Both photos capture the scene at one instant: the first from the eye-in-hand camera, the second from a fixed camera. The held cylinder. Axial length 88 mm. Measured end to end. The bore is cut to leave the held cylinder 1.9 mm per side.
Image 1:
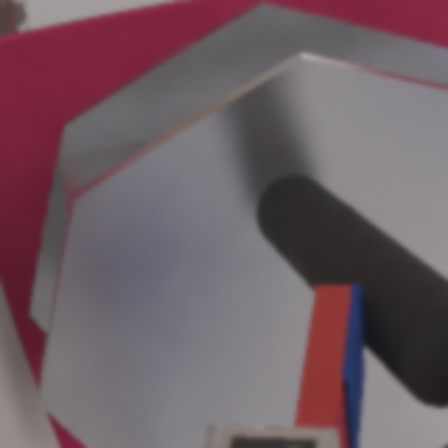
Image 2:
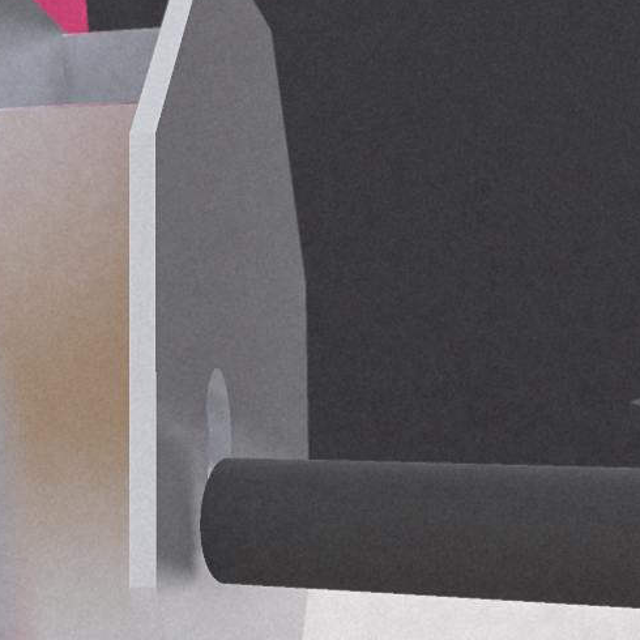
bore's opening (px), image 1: (326, 239)
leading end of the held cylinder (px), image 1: (293, 212)
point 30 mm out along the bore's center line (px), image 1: (365, 307)
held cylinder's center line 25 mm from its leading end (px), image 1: (326, 242)
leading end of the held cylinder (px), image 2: (227, 520)
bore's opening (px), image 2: (218, 440)
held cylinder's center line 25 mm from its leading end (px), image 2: (380, 527)
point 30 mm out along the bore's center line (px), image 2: (407, 437)
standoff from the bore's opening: 2.8 mm
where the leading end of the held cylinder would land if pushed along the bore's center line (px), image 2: (209, 520)
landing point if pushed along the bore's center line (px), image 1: (290, 206)

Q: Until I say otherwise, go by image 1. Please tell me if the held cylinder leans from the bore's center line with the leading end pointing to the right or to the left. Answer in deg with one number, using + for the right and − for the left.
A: -8

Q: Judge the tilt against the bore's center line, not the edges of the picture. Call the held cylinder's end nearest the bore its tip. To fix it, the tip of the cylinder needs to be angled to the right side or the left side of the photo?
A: It needs to be angled to the right side.

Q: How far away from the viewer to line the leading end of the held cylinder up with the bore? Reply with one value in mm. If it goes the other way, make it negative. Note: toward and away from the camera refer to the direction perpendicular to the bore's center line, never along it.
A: 14.9

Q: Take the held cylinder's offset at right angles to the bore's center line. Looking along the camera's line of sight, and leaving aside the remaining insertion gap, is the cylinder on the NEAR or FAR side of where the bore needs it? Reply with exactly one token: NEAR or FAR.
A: NEAR

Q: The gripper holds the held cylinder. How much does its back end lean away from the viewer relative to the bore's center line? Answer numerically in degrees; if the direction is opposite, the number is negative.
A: -13
